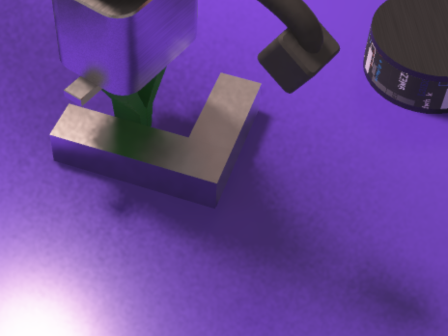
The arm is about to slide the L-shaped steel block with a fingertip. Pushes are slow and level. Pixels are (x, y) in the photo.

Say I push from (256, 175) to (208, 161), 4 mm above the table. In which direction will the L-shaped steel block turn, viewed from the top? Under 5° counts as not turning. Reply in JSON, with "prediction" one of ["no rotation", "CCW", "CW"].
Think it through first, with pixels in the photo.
In the photo, it goes mostly left.
The center of mass is at (171, 143). Projected to the push's height, it's at (171, 152).
The push's line passes through the center of mass.
Pushing left, through the center of mass, slides it with almost no turn.
Answer: {"prediction": "no rotation"}
